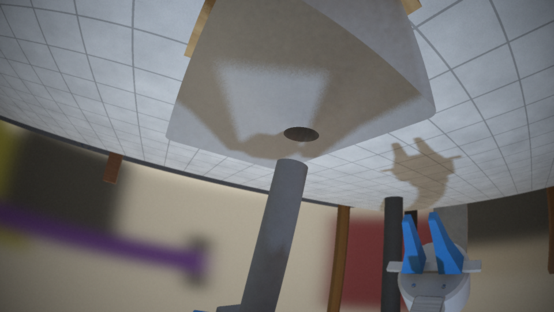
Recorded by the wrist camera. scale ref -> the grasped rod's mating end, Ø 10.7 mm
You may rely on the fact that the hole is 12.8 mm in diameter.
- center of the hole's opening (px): (301, 134)
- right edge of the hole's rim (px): (319, 136)
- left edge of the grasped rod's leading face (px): (276, 162)
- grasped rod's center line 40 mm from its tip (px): (263, 285)
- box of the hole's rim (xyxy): [283, 126, 319, 141]
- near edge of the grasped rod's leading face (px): (292, 159)
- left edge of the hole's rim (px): (283, 133)
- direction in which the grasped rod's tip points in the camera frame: [0.23, -0.90, 0.36]
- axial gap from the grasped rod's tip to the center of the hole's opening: 11.9 mm
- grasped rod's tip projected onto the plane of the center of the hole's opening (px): (295, 132)

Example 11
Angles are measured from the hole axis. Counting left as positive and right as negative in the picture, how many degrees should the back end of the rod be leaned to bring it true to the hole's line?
-7°

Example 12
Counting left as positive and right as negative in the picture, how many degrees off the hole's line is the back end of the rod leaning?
7°

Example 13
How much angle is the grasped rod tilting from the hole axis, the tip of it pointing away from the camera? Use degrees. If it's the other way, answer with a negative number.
3

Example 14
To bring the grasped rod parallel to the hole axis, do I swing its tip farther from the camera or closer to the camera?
closer

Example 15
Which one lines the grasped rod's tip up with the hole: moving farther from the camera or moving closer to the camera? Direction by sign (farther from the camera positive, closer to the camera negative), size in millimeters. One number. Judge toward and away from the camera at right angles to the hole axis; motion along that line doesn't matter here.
1.5

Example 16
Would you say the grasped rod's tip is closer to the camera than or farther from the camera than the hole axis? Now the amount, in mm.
closer, 1.5 mm

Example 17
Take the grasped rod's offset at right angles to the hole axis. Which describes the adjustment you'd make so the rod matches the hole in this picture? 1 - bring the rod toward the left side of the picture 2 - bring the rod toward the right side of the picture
2

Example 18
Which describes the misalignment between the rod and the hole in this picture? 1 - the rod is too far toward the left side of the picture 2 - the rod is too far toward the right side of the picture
1
